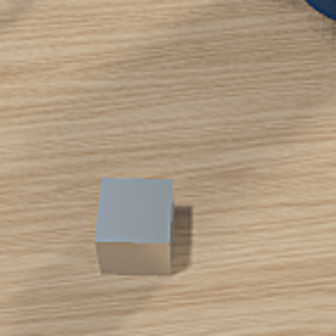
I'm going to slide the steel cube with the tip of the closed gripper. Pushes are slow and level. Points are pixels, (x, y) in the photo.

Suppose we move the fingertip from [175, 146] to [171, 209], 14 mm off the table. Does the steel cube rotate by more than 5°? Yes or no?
Yes

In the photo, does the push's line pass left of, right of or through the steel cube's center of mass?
Right of it

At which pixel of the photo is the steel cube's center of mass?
[136, 227]
